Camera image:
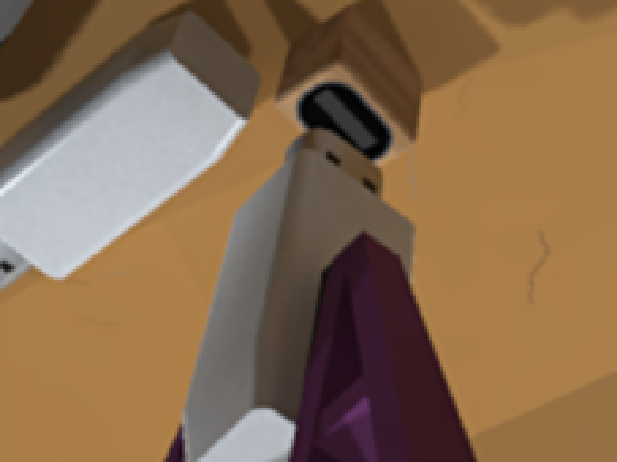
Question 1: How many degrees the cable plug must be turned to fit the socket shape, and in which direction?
11° clockwise

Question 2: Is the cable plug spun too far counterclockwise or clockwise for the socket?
Counterclockwise

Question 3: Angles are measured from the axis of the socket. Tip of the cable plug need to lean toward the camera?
Yes

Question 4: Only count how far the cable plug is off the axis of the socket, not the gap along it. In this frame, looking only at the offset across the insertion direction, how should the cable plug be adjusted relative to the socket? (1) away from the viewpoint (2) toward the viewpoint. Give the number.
1

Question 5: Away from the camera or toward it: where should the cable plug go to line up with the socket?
Away from it

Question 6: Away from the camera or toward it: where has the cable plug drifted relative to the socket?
Toward it
